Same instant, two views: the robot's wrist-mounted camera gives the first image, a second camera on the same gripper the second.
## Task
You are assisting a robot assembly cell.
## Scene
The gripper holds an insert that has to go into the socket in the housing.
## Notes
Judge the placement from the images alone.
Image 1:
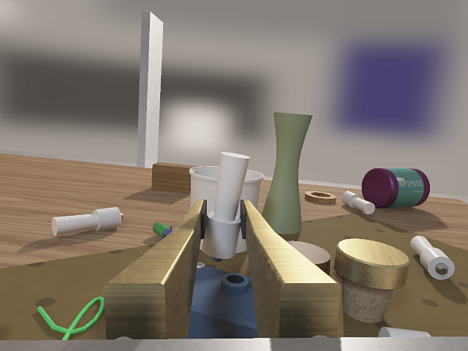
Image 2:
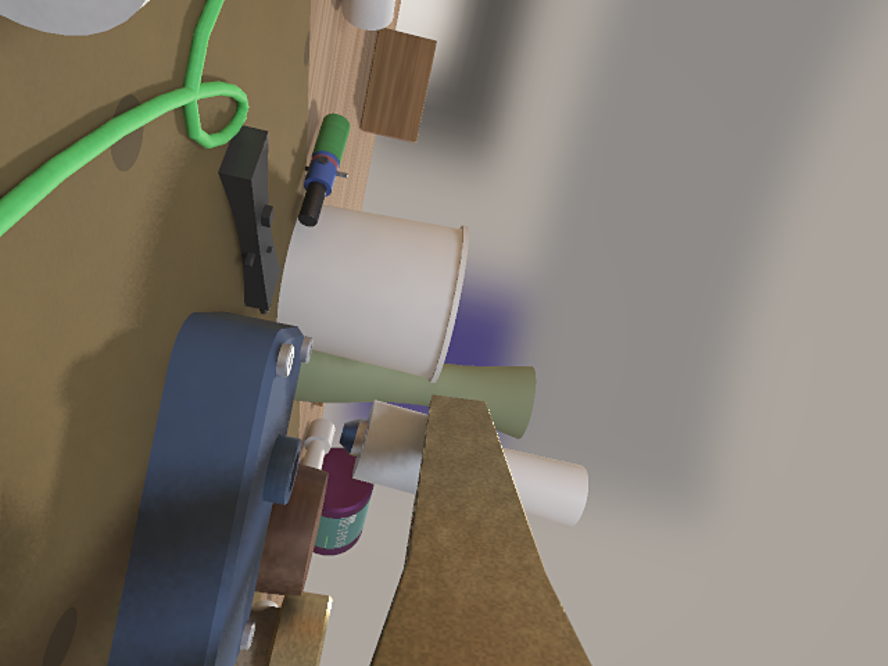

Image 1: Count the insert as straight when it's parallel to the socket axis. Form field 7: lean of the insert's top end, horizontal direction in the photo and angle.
Right, 5°
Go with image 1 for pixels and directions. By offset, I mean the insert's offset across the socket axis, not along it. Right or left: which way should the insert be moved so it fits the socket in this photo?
right
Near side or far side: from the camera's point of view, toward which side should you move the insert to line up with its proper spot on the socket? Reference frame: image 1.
Near side
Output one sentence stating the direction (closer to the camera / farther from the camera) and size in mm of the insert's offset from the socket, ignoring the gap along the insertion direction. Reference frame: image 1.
The insert is 2.5 mm farther from the camera.
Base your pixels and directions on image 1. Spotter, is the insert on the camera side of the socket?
No
